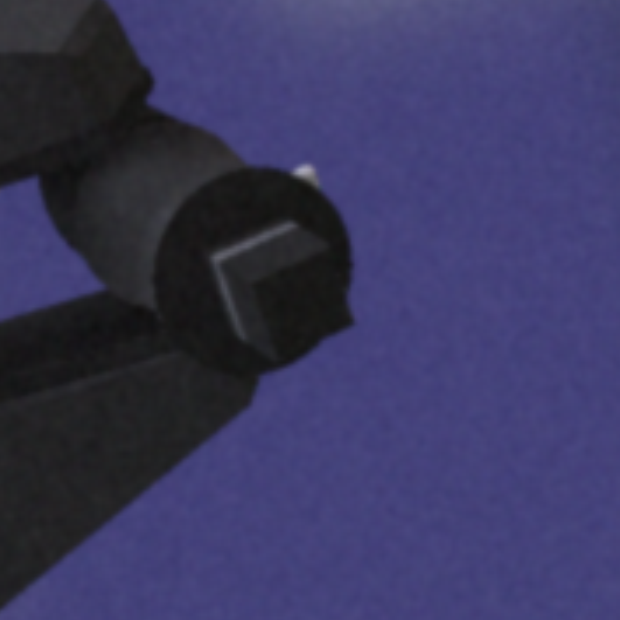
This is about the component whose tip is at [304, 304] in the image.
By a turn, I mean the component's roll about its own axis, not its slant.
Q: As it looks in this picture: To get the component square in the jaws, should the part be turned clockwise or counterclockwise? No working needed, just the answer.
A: counterclockwise
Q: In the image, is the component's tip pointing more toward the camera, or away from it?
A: toward
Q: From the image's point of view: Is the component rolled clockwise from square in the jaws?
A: yes
